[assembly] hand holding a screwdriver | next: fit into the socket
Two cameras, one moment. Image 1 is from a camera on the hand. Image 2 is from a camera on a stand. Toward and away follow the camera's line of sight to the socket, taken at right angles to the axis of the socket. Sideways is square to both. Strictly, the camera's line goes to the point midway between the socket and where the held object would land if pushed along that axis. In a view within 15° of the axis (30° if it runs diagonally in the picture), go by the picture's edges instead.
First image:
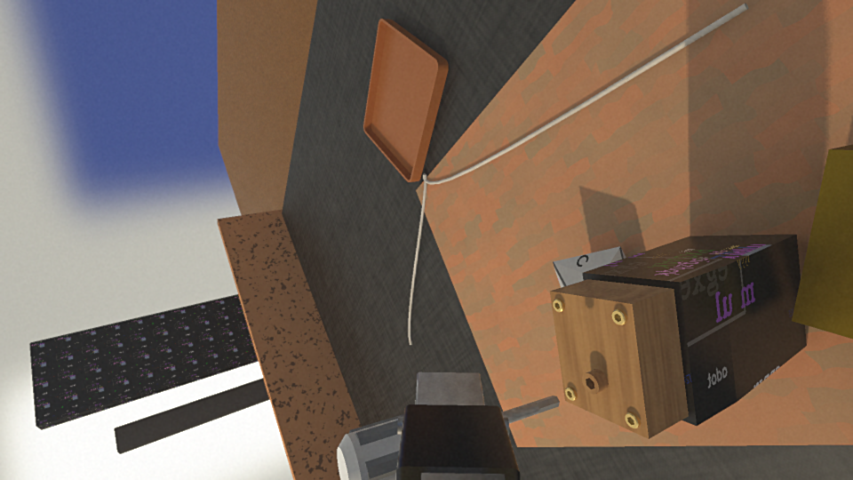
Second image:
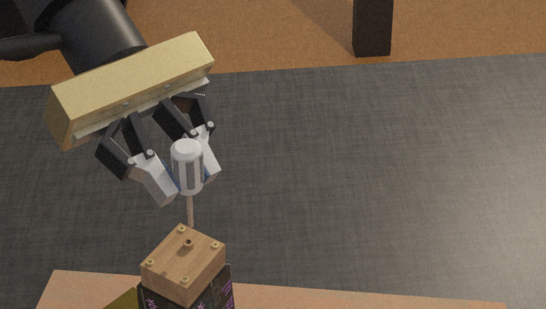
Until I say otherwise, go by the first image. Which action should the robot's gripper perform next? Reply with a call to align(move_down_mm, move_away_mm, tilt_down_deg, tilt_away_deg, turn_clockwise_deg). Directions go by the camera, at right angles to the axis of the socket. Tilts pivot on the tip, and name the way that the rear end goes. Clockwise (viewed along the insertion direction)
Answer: align(-0.5, -2.4, 4, 1, -20)

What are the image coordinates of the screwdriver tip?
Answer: [556, 400]

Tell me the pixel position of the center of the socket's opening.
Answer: [590, 383]

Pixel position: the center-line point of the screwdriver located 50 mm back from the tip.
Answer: [441, 439]

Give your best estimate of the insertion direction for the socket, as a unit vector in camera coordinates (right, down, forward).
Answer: [0.88, -0.18, 0.44]

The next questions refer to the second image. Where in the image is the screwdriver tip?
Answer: [191, 225]

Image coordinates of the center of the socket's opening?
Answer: [188, 241]

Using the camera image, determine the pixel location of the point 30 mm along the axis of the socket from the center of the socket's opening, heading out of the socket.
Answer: [187, 213]

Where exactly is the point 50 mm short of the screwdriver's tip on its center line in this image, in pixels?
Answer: [188, 180]

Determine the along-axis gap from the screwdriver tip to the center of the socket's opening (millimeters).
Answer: 16.6 mm

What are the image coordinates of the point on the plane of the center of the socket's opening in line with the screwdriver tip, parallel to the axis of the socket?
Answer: [191, 241]

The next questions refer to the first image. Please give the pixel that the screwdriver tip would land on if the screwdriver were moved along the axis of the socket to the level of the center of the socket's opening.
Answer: [587, 386]
